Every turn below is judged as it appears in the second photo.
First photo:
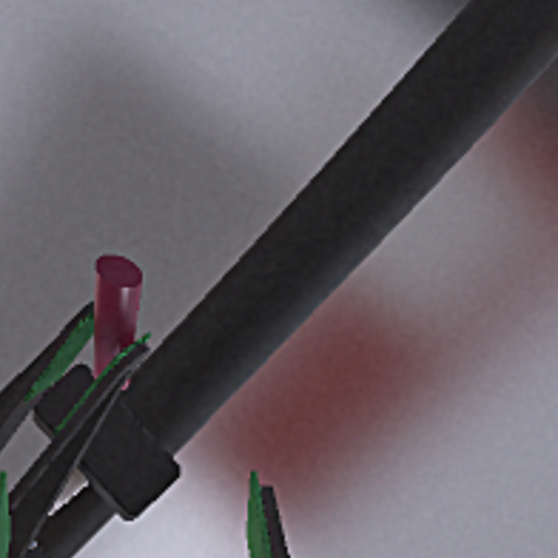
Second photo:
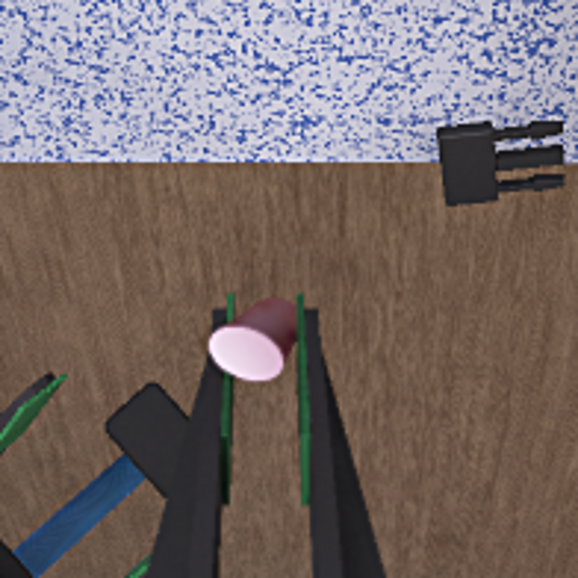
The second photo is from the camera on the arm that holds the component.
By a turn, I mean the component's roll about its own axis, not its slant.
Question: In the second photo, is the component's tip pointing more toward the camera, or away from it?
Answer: Away
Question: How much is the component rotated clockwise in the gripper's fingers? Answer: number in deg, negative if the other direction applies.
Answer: 22
